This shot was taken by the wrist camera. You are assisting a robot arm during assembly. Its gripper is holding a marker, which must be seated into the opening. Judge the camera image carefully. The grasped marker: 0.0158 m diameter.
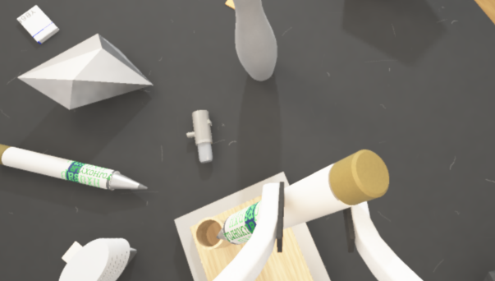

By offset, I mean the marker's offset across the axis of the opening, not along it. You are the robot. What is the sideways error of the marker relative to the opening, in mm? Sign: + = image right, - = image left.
+7.7 mm
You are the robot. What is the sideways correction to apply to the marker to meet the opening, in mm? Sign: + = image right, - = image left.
-7.7 mm
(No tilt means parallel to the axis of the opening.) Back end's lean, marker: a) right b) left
a
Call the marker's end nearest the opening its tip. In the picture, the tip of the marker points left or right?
left
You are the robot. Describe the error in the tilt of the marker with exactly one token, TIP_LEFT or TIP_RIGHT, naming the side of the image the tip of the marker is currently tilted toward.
TIP_LEFT
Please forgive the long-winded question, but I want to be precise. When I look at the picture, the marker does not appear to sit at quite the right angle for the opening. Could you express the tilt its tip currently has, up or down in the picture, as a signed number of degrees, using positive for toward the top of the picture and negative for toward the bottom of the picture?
-8°
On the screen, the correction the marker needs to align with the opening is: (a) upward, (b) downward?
(a) upward
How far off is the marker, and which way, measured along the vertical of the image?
2.4 mm toward the bottom
